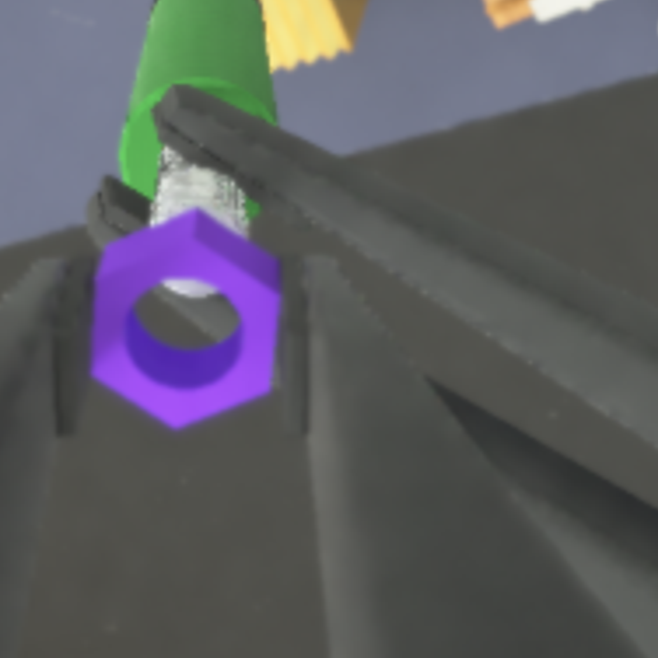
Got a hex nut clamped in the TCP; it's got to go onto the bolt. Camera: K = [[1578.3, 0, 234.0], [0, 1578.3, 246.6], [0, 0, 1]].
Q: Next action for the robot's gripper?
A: Swing the hex nut's back end 2° to the right and 3° toward the viewer, pivoting on its leading end. Shift the hex nut 1.8 mm toward the viewer. Then guide it straight on.
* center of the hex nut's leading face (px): (189, 297)
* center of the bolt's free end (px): (197, 250)
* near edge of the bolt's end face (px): (199, 203)
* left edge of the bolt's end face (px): (148, 248)
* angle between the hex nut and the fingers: 4°
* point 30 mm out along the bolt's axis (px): (190, 408)
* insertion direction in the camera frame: [-0.01, -0.31, 0.95]
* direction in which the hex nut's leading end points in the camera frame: [0.03, -0.36, 0.93]
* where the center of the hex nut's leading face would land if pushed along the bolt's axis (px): (190, 271)
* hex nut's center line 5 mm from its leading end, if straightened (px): (188, 321)
